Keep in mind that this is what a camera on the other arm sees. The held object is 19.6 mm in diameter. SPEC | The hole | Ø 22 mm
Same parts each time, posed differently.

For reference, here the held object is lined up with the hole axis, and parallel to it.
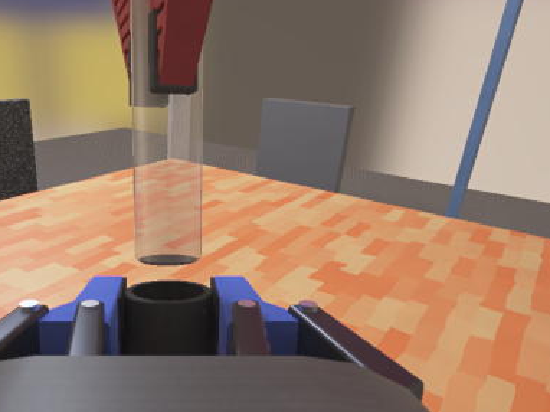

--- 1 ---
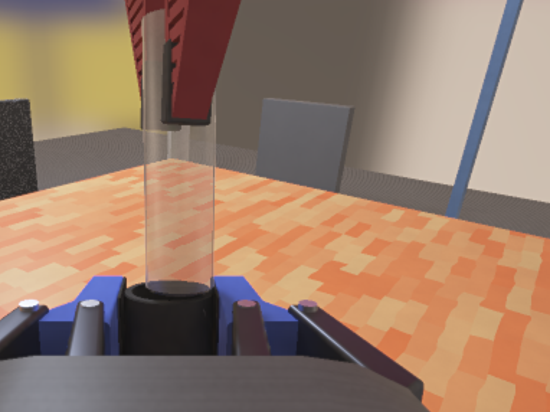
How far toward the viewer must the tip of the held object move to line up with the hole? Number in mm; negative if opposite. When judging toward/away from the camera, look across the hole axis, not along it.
-4

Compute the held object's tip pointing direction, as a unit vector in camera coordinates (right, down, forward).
[0.00, 0.99, 0.17]

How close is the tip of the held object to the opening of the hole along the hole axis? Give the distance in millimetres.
2 mm
